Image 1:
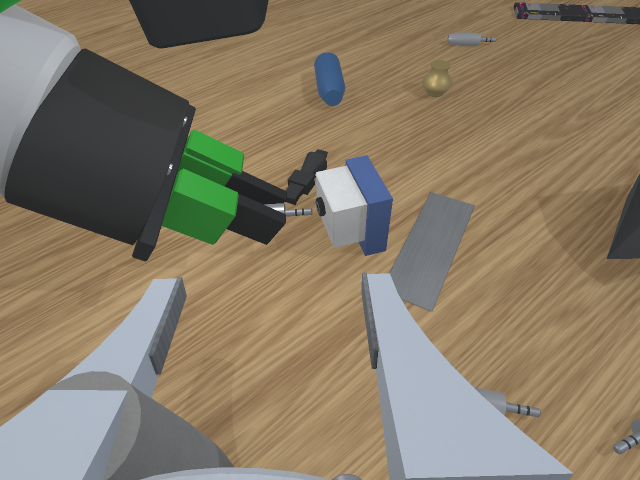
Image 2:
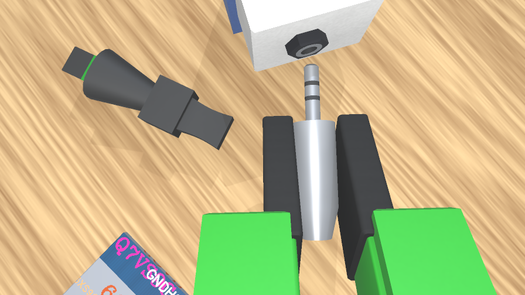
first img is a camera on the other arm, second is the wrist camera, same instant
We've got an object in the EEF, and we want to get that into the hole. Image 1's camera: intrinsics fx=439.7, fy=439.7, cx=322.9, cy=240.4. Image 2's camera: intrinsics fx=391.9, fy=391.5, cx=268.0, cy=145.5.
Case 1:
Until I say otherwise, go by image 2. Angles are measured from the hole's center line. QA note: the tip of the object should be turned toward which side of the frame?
Left
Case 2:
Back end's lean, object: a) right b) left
b
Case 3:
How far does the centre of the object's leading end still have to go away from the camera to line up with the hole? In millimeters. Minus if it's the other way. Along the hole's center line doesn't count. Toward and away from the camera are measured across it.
-2
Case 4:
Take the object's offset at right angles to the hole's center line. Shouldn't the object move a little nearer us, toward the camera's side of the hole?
Yes
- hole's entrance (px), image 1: (317, 207)
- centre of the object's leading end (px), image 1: (312, 211)
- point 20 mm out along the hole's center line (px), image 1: (279, 216)
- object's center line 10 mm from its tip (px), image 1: (292, 212)
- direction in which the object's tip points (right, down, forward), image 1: [1.00, -0.06, -0.02]
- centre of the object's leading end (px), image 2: (311, 65)
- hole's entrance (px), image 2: (308, 50)
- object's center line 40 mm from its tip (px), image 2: (317, 236)
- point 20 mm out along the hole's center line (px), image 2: (335, 131)
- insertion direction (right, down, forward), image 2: [-0.29, -0.95, 0.13]
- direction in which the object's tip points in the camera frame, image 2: [-0.02, -0.99, 0.11]
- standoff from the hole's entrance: 3 mm
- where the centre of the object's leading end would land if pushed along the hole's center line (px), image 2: (307, 54)
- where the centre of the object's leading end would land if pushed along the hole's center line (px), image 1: (317, 210)
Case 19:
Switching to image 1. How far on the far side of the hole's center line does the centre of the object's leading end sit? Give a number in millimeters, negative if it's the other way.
2
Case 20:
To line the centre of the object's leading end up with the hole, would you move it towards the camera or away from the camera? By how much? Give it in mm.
towards, 2 mm
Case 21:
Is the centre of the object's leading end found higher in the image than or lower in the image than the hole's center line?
lower
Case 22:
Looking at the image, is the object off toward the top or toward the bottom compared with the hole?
It's off toward the bottom of the image.
